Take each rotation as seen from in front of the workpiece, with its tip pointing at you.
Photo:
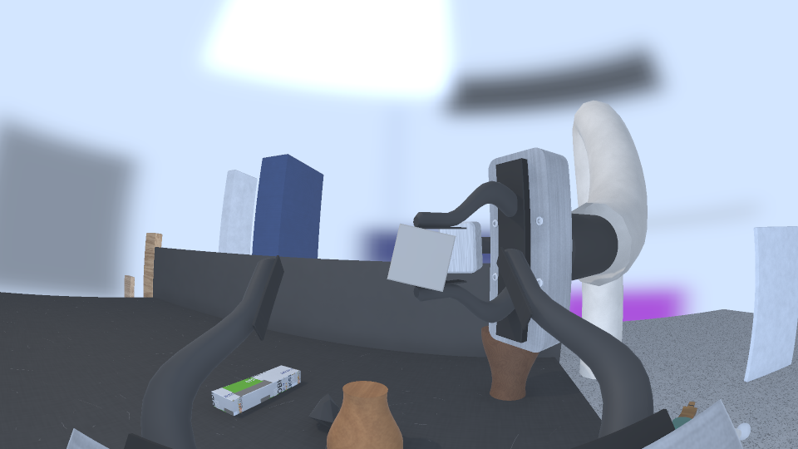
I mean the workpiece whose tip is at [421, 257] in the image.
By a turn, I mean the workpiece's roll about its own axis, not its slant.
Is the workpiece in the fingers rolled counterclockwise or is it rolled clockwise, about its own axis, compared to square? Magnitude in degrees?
Clockwise, 13°
